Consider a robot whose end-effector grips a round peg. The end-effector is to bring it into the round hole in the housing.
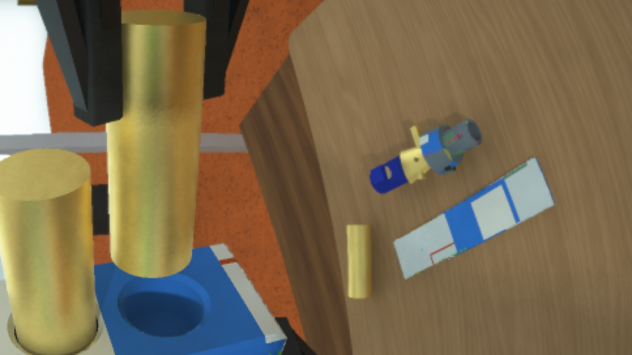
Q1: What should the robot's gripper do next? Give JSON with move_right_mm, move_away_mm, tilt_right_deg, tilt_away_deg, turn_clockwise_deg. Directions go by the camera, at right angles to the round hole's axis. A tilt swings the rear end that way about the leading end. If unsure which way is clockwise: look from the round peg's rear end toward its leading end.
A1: {"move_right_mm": 4.0, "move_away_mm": -4.4, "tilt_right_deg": 2, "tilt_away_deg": -3, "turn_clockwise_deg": 0}
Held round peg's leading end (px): (151, 252)
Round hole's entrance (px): (164, 302)
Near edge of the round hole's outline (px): (162, 332)
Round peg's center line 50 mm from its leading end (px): (154, 32)
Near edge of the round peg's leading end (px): (148, 277)
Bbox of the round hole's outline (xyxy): [123, 274, 205, 332]
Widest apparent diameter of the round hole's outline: 82 px
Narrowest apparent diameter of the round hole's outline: 58 px
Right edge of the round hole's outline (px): (205, 304)
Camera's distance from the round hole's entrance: 11.9 cm
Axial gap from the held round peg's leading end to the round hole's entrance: 11.5 mm
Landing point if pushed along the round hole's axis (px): (149, 288)
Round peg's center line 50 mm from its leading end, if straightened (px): (161, 35)
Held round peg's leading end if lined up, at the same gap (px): (167, 265)
